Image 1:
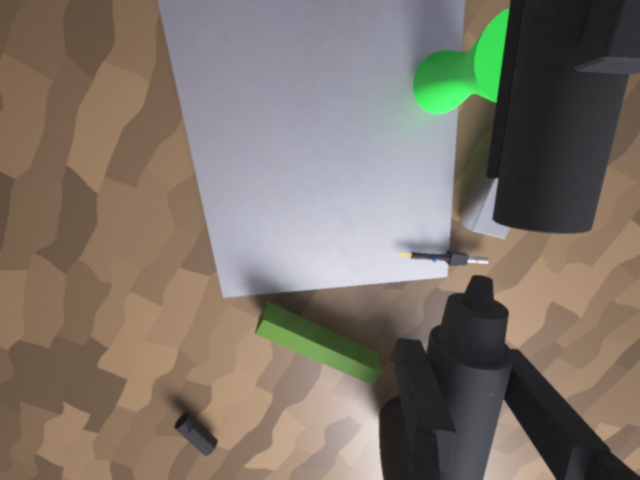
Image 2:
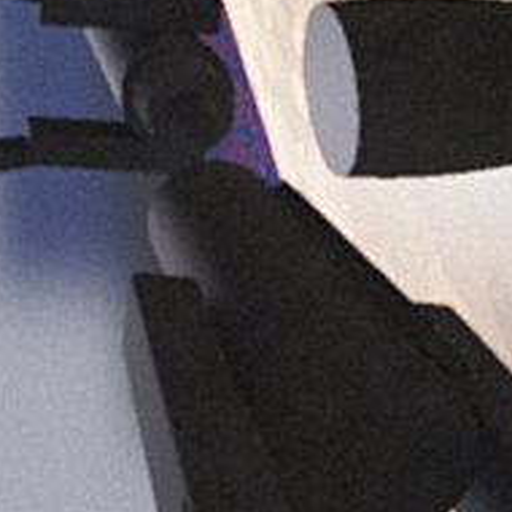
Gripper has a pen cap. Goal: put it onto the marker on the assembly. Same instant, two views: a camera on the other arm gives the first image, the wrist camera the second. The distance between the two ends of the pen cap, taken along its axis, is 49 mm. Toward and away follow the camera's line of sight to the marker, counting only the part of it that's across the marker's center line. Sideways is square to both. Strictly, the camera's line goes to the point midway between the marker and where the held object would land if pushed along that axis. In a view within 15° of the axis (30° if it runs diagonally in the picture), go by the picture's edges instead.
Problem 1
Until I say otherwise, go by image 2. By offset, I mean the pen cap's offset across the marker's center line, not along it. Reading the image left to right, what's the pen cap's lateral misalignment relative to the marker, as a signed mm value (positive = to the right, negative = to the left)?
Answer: -0.7 mm
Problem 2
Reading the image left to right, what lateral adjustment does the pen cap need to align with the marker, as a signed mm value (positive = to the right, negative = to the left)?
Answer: +0.7 mm
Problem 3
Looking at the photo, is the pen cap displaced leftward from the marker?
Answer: Yes
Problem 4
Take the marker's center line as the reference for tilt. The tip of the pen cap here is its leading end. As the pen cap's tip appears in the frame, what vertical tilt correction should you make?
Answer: Tip tilted up
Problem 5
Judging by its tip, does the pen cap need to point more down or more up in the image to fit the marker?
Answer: up
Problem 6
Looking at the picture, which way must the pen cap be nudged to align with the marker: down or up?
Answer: Up
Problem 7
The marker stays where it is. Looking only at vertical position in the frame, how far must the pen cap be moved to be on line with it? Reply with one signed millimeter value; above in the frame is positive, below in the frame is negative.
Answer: +9.5 mm
